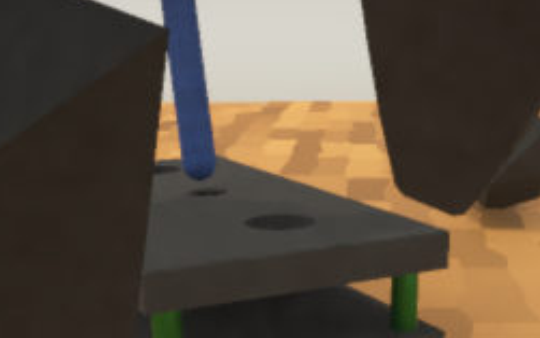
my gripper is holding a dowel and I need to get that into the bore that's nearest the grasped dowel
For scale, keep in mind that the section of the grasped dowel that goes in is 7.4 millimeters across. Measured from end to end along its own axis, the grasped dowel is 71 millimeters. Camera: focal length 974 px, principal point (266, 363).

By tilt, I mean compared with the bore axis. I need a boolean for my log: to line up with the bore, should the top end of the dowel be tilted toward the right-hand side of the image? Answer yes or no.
yes
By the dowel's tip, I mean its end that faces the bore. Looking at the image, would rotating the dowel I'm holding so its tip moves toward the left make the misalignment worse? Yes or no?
No
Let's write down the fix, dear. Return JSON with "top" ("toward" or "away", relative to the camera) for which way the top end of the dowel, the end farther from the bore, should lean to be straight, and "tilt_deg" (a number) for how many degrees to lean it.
{"top": "toward", "tilt_deg": 16}
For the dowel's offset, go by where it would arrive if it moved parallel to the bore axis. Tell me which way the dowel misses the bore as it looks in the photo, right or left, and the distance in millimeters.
Left, 1.4 millimeters
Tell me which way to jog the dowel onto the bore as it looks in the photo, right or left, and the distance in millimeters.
Right, 1.4 millimeters
